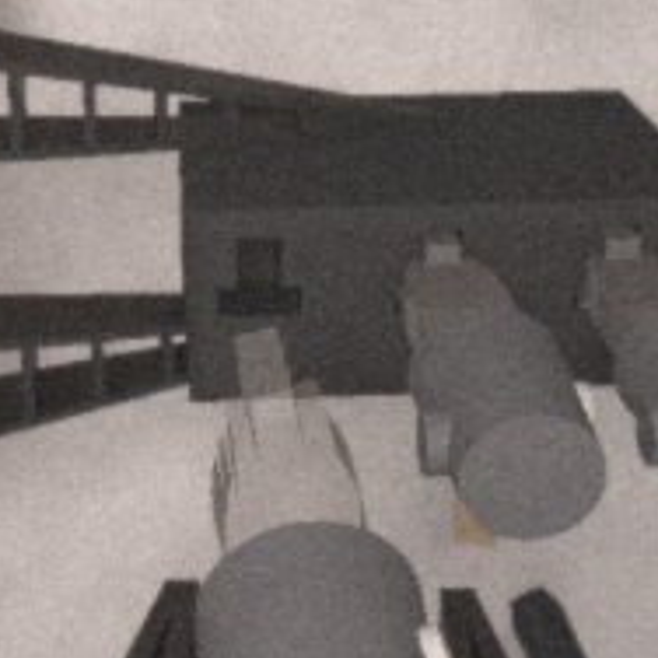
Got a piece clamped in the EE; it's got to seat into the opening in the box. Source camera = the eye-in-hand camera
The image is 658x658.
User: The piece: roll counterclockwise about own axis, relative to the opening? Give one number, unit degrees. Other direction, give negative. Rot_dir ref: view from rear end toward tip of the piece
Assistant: 13
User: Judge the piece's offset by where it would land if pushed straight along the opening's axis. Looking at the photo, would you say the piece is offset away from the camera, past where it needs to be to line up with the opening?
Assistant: No
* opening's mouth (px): (258, 277)
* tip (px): (266, 371)
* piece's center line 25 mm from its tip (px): (285, 482)
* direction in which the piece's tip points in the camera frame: [-0.07, -0.27, 0.96]
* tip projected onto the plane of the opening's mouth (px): (239, 209)
